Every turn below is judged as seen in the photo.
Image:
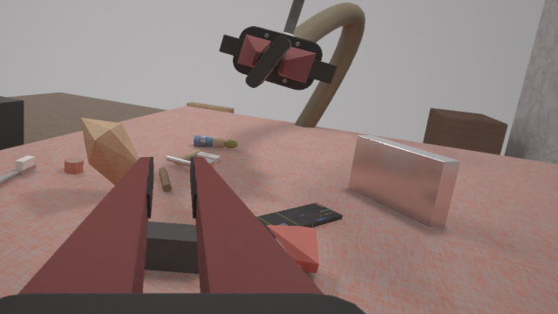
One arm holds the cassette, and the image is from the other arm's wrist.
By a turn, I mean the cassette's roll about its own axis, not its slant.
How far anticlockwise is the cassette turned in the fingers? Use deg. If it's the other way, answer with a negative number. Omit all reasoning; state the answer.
-19.6
